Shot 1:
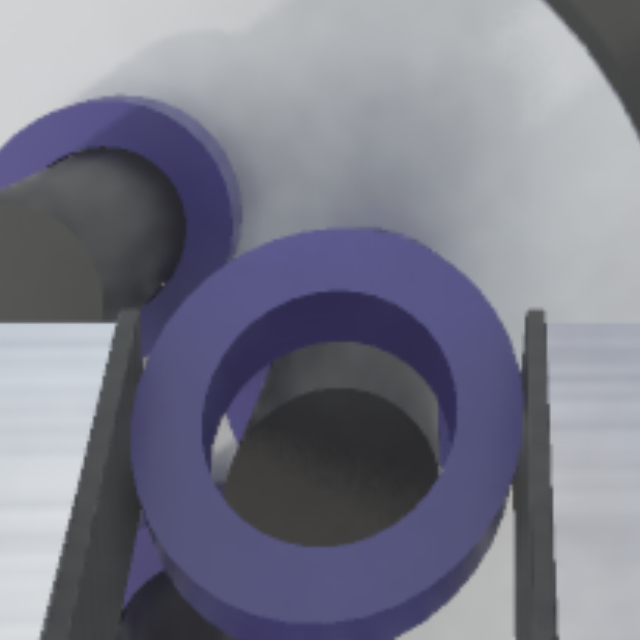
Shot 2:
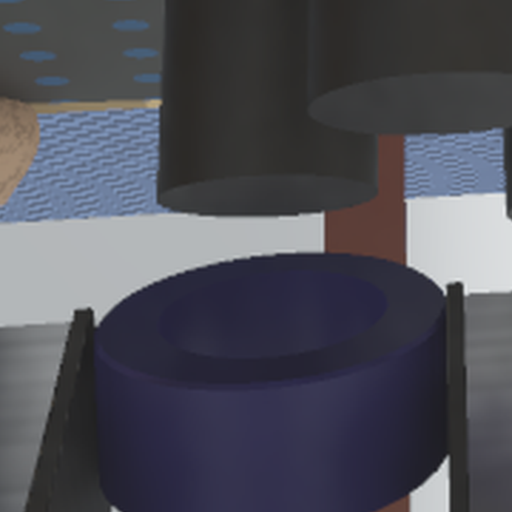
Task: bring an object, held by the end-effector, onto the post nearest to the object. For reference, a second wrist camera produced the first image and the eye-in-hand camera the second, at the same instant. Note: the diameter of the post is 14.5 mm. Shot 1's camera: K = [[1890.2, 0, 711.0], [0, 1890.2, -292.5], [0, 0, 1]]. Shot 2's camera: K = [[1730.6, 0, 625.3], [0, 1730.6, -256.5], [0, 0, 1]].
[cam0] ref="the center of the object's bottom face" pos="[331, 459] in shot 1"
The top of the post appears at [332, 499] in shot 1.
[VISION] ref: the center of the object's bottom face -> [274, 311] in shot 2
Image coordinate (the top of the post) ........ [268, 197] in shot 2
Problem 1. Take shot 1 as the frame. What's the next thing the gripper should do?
Tilt the object's rear end 28° toward the bottom of the picture, pivoting on its leading end. Move the object 4.2 mm toward the bottom of the picture. Then push it straight on.
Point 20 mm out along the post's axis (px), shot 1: [317, 591]
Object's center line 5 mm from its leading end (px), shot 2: [276, 384]
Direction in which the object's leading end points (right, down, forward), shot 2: [-0.02, -1.00, -0.06]
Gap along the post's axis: 6.8 mm
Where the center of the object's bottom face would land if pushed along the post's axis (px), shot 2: [275, 208]
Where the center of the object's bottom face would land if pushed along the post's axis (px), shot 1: [336, 435]
